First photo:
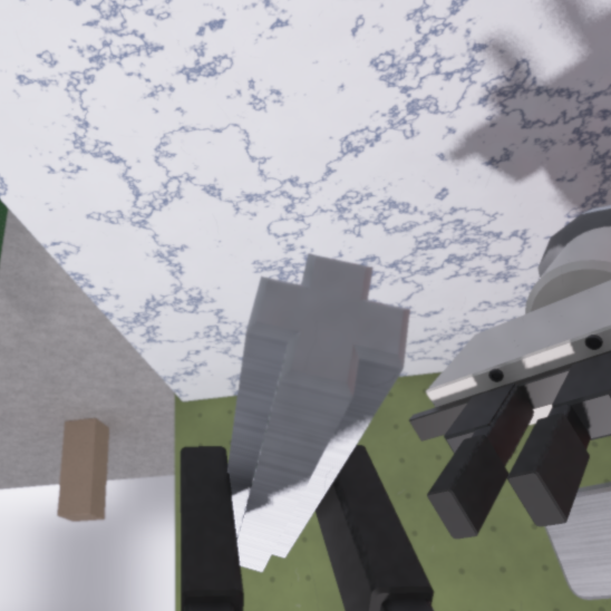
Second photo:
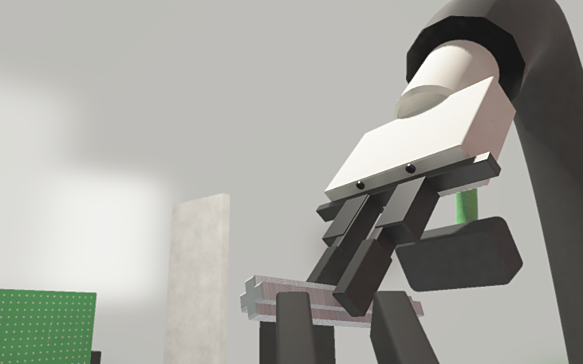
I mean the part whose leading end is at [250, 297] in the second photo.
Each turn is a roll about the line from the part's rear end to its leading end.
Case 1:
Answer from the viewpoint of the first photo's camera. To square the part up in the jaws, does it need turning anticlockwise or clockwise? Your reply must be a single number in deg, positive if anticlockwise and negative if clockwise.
17
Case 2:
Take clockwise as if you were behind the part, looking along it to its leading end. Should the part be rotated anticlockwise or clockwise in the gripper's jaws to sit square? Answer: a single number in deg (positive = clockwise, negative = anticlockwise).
-17
